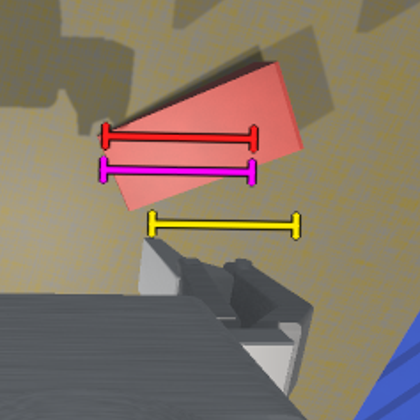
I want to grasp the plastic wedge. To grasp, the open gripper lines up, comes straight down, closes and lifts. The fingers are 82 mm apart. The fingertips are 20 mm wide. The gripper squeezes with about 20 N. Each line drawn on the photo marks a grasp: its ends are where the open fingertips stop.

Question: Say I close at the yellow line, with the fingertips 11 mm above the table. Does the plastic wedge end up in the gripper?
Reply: No
